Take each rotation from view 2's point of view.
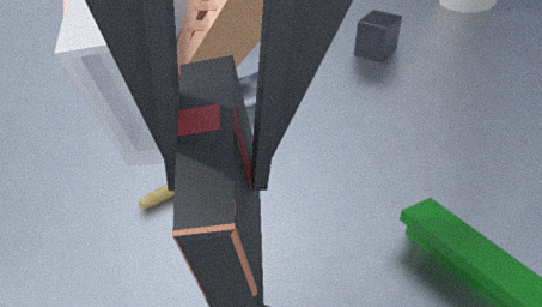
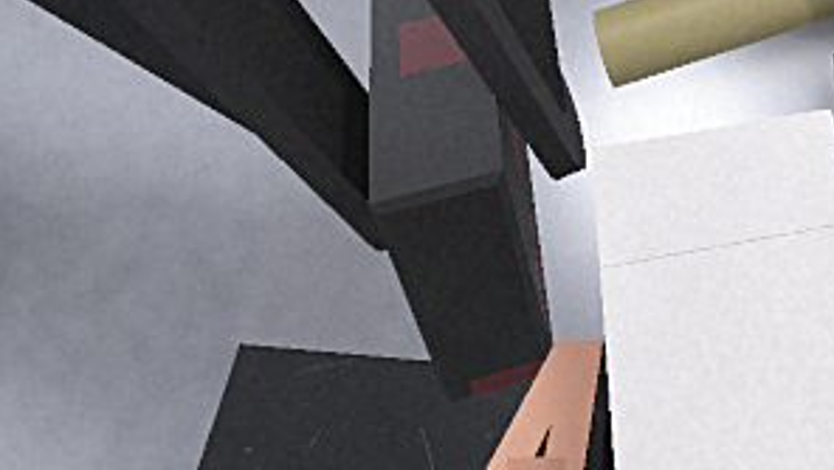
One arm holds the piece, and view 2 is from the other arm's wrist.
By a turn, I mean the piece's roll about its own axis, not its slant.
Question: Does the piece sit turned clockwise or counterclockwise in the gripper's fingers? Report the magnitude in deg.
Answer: 12° clockwise
